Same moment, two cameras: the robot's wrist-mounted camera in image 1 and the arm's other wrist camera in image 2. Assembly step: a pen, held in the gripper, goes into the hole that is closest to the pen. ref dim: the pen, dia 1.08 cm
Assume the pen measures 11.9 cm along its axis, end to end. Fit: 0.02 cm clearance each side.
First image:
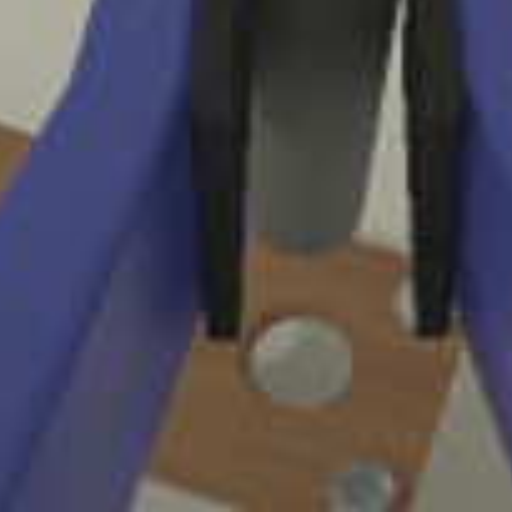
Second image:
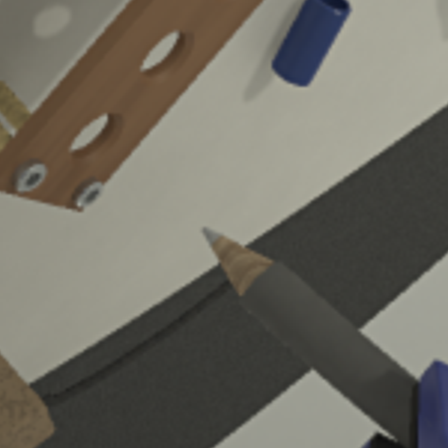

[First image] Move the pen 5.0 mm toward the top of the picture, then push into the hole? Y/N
No. That move goes the wrong way. Tilt the pen's back end 3° to the left and 4° toward the bottom of the picture, pivoting on its leading end. Move the pen 5.0 mm toward the bottom of the picture. Then push it straight in.
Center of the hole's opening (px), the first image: [301, 358]
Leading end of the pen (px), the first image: [299, 256]
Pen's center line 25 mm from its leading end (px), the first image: [308, 160]
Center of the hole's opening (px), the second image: [96, 140]
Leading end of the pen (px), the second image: [203, 228]
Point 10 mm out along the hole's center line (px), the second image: [131, 175]
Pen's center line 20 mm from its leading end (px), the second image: [283, 303]
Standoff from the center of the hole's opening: 25.3 mm
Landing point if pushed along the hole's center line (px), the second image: [113, 138]
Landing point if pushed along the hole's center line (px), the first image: [302, 315]
